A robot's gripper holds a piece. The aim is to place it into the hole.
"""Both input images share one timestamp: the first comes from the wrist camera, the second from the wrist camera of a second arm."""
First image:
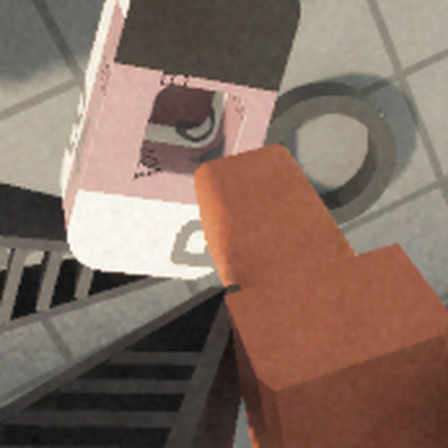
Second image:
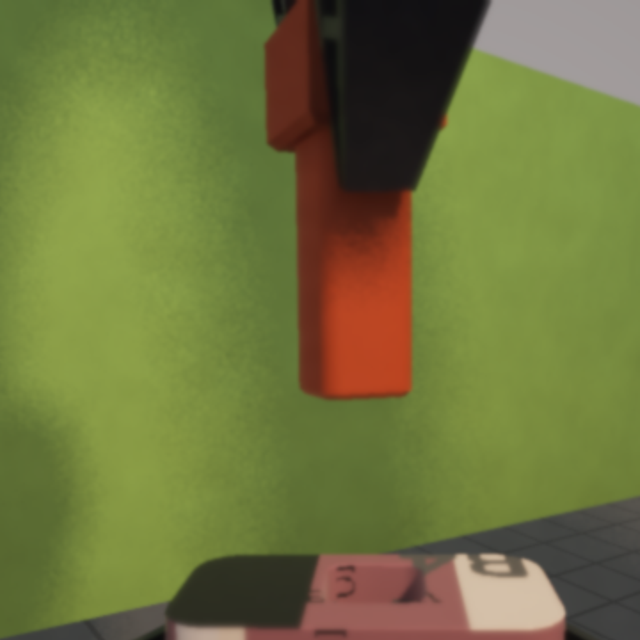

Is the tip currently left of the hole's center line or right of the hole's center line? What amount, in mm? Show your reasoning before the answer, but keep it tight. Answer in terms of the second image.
Tip at (354, 394), hole at (374, 582)
Gap along the axis ≈ 22.8 mm
Pushed straight in, it lands at (356, 576)
Its miss has a component of 18.1 px left
Scale that way ≈ 8.16 px/mm
Offset = 18.1 / 8.16 = 2.2 mm
Answer: left, 2.2 mm
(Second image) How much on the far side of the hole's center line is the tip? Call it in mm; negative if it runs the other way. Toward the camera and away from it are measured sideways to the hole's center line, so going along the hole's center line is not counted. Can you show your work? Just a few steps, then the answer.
The second image: tip at (354, 394), hole at (374, 582)
The first image: tip at (246, 194), hole at (193, 132)
Let g be the gap along the axis, d the offset away from the second image's camera, and s the offset to the right in the second image
s ≈ -2.2 mm
In the second image it looks 21.8 mm out along the axis: 0.93 g + 0.37 d = 21.8
In the first image it looks 2.7 mm across the axis (right is positive): 0.83 d - 0.56 s = 2.7
Solving: g = 22.7 mm, d = 1.8 mm
Answer: 1.8
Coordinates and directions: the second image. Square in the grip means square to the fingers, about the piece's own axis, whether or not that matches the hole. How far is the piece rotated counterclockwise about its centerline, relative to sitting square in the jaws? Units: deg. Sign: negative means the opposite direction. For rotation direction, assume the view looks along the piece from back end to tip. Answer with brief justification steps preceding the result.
Across its tip, its midline runs from (315, 396) to (391, 392)
Square in the fingers, that would run from (313, 395) to (393, 393)
So it's rolled about 8° counterclockwise
Answer: 8
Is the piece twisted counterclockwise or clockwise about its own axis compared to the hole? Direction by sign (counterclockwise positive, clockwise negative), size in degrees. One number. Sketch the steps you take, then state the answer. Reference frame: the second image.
Across its tip, its midline runs from (315, 396) to (391, 392)
Matched to the hole, that would run from (312, 394) to (395, 394)
So it's rolled about 25° counterclockwise
Answer: 25
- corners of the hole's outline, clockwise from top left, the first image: (160, 81), (249, 97), (225, 180), (136, 167)
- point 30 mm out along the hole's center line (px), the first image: (240, 241)
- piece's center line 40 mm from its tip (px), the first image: (363, 418)
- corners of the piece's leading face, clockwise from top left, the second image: (301, 392), (375, 389), (409, 396), (329, 400)
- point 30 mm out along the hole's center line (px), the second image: (372, 333)
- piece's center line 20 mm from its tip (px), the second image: (353, 222)
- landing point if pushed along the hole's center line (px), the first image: (210, 118)
